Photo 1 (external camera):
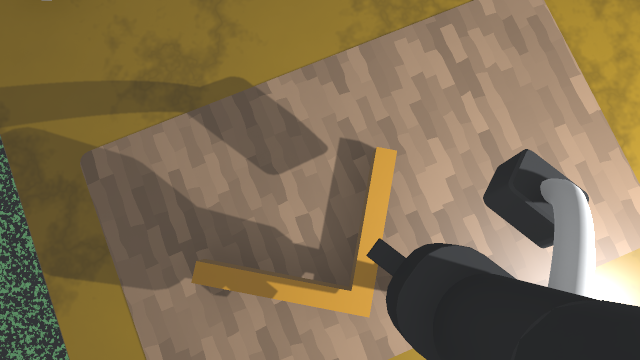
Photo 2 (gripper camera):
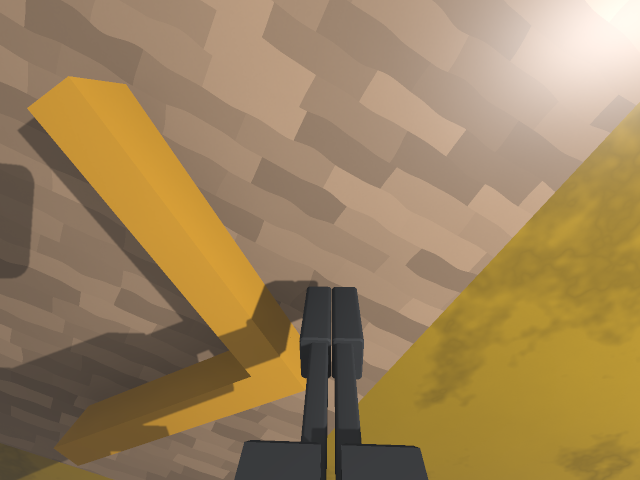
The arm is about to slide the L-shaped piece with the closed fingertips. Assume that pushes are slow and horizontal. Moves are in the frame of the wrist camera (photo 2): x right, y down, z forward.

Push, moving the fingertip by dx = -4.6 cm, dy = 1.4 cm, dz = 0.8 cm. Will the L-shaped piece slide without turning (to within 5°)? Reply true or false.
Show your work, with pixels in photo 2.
The push goes from [331, 304] to [224, 333].
In photo 2, it goes mostly left.
The center of mass is at [185, 340]. Projected to the push's height, it's at [181, 346].
The push's line passes through the center of mass.
Pushing left, through the center of mass, slides it with almost no turn.
Answer: true
